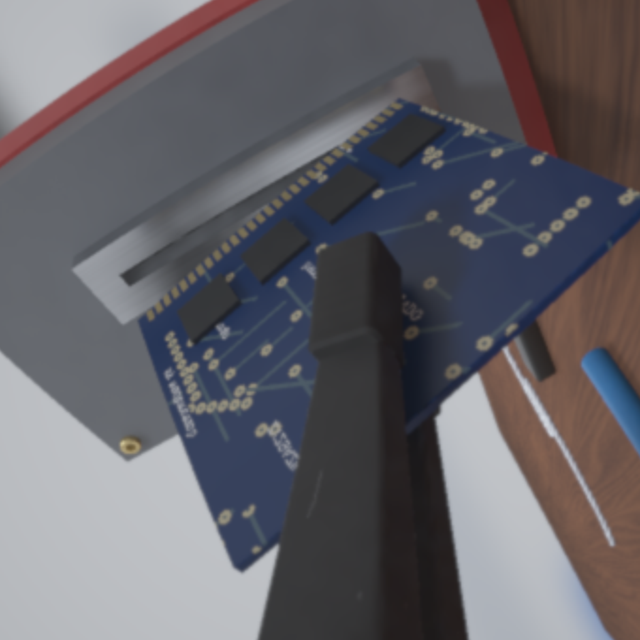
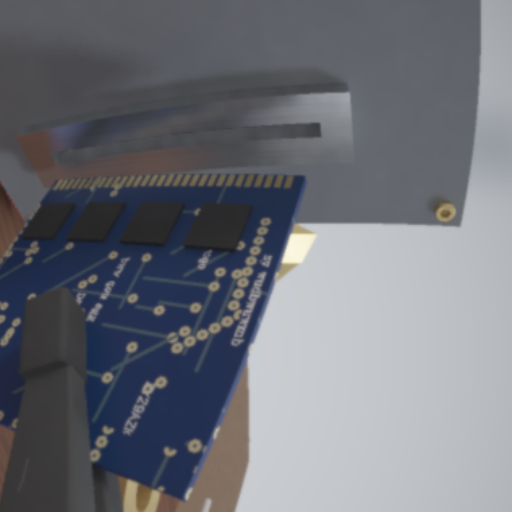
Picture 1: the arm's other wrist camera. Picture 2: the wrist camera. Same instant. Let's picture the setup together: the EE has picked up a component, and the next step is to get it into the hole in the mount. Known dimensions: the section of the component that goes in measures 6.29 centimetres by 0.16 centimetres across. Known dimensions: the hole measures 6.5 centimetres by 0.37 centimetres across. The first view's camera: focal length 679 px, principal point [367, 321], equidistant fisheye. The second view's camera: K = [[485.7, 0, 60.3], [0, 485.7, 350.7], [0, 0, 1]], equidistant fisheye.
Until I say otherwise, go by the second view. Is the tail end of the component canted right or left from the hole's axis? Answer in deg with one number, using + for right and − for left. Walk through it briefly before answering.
Leading end at [164, 176]
30 mm back along its center line: [103, 283]
If it were straight, that would be at [132, 278]
The difference has a component of 26.4 px left
At about 5.52 px/mm, that's 26.4 / 5.52 = 4.8 mm
Its tail end leans asin(4.8 / 30) = 9° that way, so its leading end points right
So: -9

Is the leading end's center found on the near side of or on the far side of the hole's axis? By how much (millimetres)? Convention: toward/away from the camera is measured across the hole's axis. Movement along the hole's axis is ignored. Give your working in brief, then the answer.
The second view: leading end at [164, 176], hole at [176, 140]
The first view: leading end at [269, 208], hole at [259, 199]
Let g be the gap along the axis, d the offset away from the second view's camera, and s the offset to the right in the second view
s ≈ -0.3 mm
In the second view it looks 8.4 mm out along the axis: 0.56 g + 0.83 d = 8.4
In the first view it looks 2.1 mm out along the axis: 0.49 g - 0.84 d - 0.23 s = 2.1
Solving: g = 10.0 mm, d = 3.4 mm
So: Far side, 3.4 mm

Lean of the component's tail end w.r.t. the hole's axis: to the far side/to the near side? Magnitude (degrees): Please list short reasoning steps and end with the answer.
If it were straight, the component would be seen about 39° from end-on
It's seen about 49° from end-on
Its tail end leans 49 - 39 = 10° to the far side, so its leading end points to the near side
So: Far side, 10°

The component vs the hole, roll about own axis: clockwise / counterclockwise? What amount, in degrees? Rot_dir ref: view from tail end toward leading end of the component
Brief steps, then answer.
Across its leading end, its midline runs from [61, 181] to [300, 177]
Matched to the hole, that would run from [56, 173] to [302, 188]
So it's rolled about 5° counterclockwise
So: Counterclockwise, 5°

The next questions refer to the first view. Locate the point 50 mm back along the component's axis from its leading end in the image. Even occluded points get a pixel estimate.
[404, 335]

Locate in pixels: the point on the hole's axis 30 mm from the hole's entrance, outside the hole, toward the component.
[288, 286]

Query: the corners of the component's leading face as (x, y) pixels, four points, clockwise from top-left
[141, 316], [394, 101], [398, 107], [147, 321]

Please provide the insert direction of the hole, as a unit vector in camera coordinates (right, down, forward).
[-0.28, -0.61, 0.74]

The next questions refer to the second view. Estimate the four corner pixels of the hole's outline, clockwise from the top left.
[50, 153], [320, 122], [321, 137], [56, 164]

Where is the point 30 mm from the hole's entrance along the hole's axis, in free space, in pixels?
[150, 227]

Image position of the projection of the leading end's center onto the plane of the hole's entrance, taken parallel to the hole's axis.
[171, 151]

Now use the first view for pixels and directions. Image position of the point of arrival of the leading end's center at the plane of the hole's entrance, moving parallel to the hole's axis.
[261, 183]

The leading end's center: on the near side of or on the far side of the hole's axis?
Near side
